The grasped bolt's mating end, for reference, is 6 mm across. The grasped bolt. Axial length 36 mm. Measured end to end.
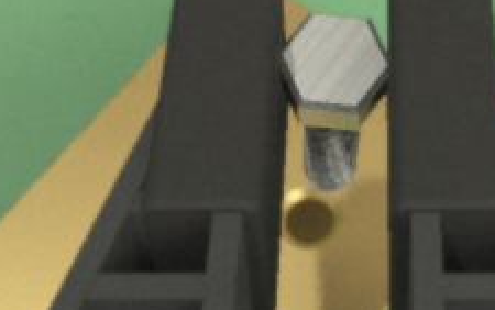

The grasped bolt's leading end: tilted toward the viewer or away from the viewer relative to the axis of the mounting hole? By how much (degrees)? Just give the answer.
9° away
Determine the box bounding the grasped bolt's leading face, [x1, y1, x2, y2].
[304, 143, 355, 192]
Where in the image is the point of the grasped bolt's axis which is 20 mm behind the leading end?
[332, 114]
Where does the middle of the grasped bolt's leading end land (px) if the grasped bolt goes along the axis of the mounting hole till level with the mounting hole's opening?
[334, 234]
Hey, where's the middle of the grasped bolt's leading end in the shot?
[329, 167]
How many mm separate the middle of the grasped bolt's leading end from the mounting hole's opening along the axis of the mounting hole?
20.2 mm
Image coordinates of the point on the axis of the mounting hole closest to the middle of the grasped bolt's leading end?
[302, 149]
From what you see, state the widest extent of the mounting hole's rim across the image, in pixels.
51
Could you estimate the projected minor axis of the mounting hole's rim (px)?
47
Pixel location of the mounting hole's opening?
[309, 217]
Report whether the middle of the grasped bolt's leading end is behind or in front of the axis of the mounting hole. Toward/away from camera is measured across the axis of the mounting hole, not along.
in front
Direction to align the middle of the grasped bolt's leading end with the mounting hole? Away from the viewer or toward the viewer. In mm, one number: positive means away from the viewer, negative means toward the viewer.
2.6
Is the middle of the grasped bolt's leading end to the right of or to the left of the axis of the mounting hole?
right
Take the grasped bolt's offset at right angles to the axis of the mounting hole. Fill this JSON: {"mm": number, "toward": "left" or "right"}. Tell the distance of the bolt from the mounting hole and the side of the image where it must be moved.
{"mm": 3.0, "toward": "left"}
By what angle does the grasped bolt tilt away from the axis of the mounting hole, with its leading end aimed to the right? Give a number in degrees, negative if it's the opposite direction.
-2
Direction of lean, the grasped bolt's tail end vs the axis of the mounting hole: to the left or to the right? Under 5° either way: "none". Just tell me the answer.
none
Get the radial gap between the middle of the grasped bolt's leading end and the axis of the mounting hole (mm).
3.9
